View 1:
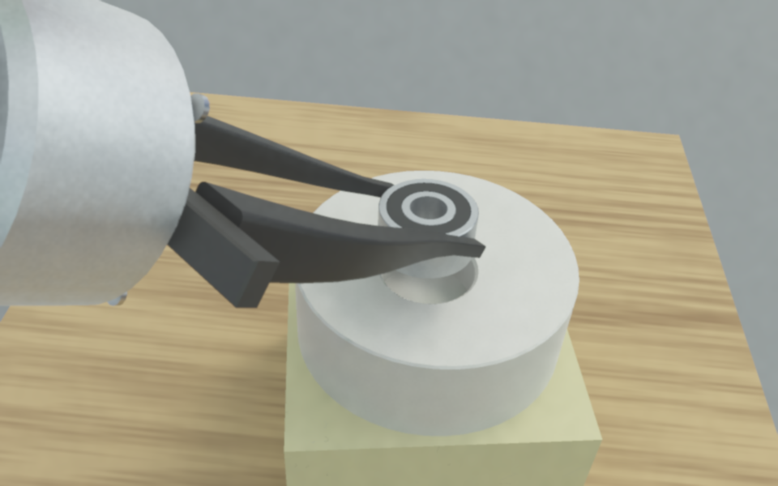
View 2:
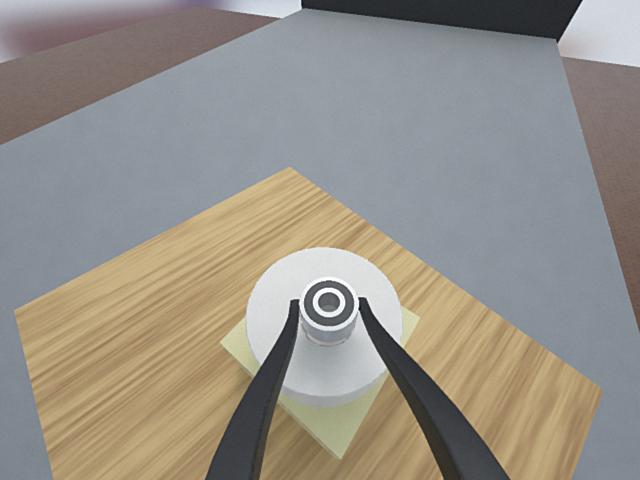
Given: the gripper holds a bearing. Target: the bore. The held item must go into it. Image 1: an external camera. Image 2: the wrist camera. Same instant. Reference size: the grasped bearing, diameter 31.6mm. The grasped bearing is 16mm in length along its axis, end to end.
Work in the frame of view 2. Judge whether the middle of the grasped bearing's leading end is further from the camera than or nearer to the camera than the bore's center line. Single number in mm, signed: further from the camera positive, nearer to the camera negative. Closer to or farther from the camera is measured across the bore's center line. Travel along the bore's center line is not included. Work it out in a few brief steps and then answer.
View 2: lower end at (328, 314), bore at (327, 318)
View 1: lower end at (425, 245), bore at (428, 266)
Let g be the gap along the axis, d the offset away from view 2's camera, and s the offset to the right in view 2
s ≈ 0.5 mm
In view 2 it looks 1.9 mm out along the axis: 0.39 g + 0.92 d = 1.9
In view 1 it looks 6.9 mm out along the axis: 0.72 g + 0.47 d - 0.51 s = 6.9
Solving: g = 11.9 mm, d = -3.0 mm
So: -3.0

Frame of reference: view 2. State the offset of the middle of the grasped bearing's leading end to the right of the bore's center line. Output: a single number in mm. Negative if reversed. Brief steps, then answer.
Lower end at (328, 314), bore at (327, 318)
Gap along the axis ≈ 11.8 mm
Pushed straight in, it lands at (328, 322)
Its miss has a component of 0.8 px to the right
Scale that way ≈ 1.64 px/mm
Offset = 0.8 / 1.64 = 0.5 mm
So: +0.5

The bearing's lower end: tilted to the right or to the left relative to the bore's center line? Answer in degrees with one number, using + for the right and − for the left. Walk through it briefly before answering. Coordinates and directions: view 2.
Lower end at (328, 314)
10 mm back along its center line: (328, 306)
If it were straight, that would be at (329, 307)
The difference has a component of 0.6 px to the left
At about 1.84 px/mm, that's 0.6 / 1.84 = 0.3 mm
Its back end leans asin(0.3 / 10) = 2° that way, so its lower end points to the right
So: +2
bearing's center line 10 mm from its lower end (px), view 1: (427, 221)
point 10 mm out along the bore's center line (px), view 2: (328, 311)
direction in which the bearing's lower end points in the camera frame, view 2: [0.02, 0.65, 0.76]
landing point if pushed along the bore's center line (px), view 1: (422, 271)
